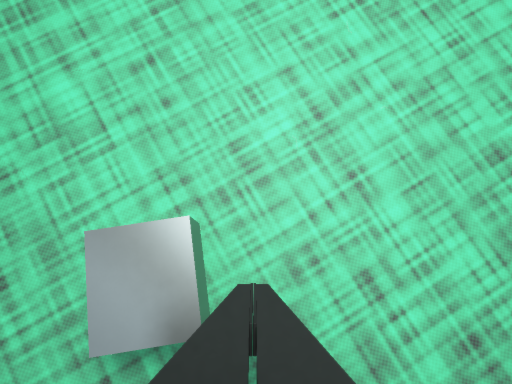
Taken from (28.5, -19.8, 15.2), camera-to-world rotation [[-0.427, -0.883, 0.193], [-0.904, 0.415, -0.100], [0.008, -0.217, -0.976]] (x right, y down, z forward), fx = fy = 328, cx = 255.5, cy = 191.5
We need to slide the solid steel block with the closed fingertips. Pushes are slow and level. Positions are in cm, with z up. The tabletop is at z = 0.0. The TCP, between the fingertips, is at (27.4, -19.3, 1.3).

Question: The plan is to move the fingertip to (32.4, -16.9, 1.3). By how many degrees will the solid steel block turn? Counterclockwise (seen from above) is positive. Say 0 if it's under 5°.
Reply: 34

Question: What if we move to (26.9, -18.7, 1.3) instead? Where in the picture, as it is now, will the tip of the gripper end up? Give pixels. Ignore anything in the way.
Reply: (244, 314)

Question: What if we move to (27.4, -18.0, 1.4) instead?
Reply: (223, 310)
